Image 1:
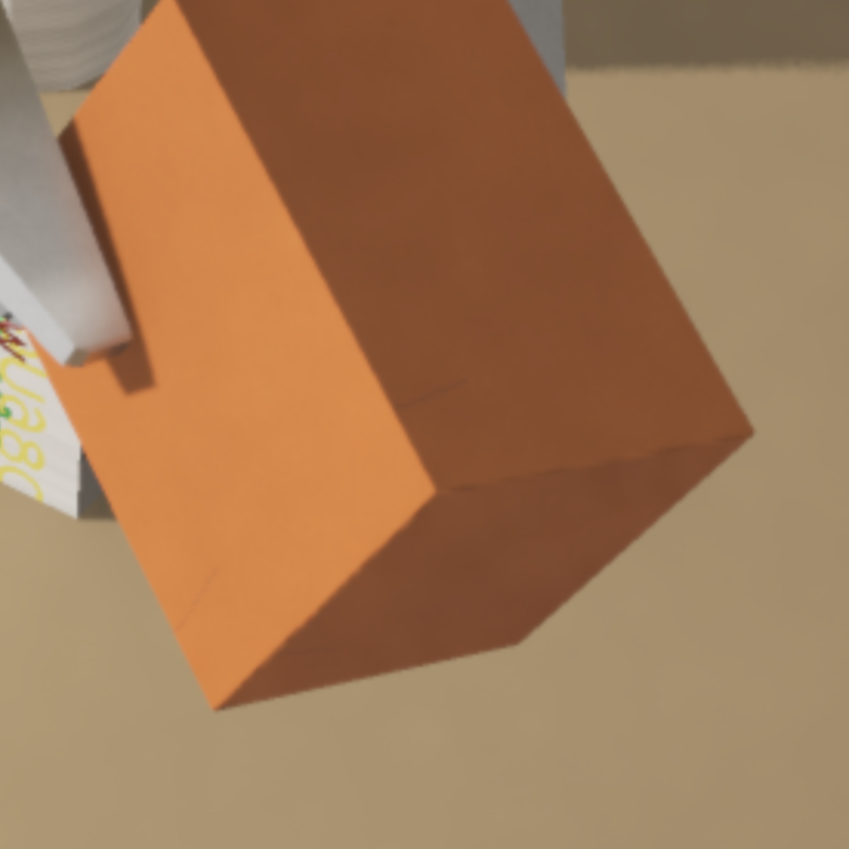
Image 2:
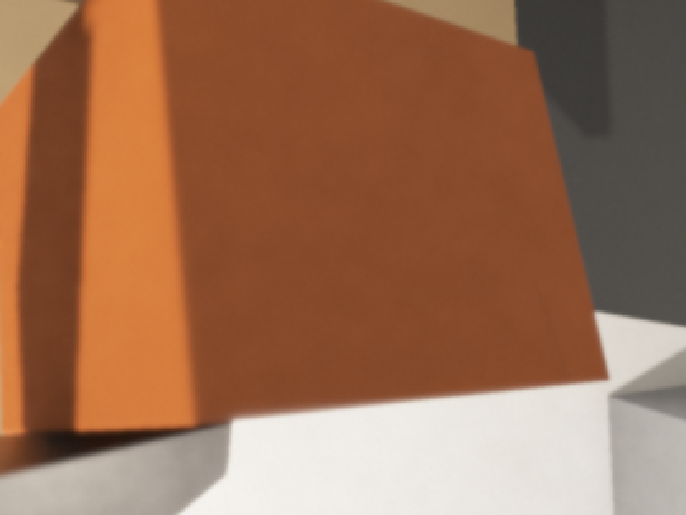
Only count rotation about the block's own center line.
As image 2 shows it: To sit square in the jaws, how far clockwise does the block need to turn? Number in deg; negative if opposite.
17

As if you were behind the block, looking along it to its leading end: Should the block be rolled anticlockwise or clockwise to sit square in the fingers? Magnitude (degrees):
clockwise, 17 degrees

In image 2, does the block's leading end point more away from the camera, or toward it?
away
